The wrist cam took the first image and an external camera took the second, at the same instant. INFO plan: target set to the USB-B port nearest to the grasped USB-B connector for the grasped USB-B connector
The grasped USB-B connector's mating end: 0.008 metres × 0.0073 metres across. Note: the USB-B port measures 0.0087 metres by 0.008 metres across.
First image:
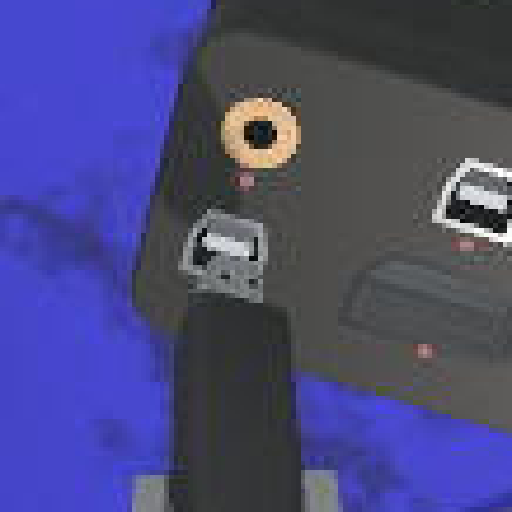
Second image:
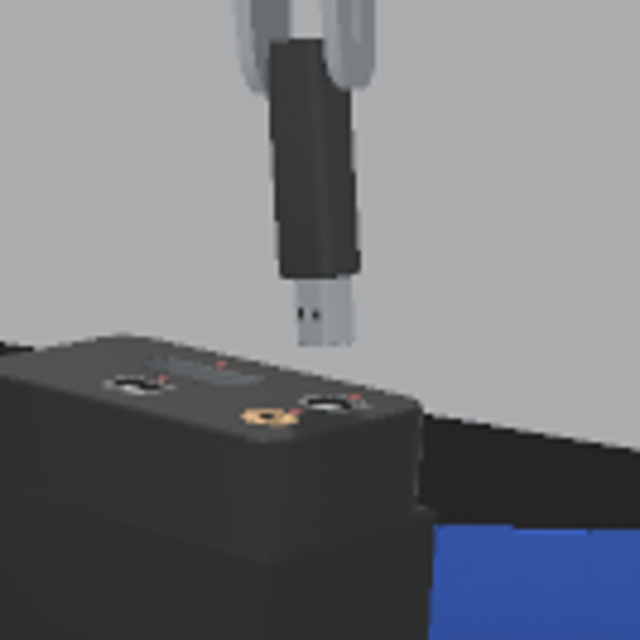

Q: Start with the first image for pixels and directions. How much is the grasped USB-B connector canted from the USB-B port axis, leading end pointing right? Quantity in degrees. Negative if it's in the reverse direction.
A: -9

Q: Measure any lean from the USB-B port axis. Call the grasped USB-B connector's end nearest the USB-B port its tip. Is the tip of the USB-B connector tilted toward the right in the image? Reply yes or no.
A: no

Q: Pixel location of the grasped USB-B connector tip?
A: (230, 281)

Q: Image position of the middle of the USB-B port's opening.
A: (226, 248)

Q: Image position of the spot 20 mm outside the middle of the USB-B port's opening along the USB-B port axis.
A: (203, 321)

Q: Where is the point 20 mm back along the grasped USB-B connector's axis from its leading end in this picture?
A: (232, 367)

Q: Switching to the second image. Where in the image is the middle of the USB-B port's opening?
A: (331, 403)

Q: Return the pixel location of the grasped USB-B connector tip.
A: (324, 344)

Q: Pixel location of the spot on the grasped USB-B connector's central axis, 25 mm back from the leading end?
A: (315, 201)

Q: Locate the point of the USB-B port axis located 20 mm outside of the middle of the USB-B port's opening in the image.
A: (339, 291)

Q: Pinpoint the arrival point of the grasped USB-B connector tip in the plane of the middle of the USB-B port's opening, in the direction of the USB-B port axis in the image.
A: (320, 402)

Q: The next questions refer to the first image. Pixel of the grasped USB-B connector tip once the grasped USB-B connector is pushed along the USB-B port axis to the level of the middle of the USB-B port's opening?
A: (241, 245)

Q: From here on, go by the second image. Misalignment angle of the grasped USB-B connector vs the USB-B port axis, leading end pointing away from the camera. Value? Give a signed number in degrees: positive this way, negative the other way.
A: -5
